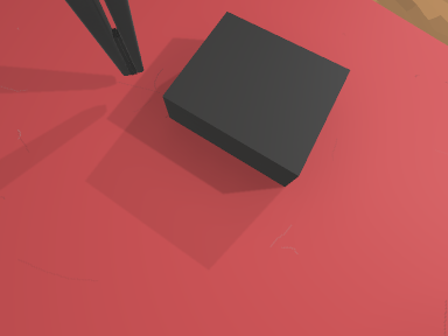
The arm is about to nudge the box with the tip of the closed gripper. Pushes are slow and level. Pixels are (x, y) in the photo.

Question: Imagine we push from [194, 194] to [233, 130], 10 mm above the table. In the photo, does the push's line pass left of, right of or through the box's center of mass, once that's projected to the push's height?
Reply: Through it

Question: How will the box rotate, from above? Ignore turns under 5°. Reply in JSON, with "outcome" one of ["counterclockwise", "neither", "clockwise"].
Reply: {"outcome": "neither"}
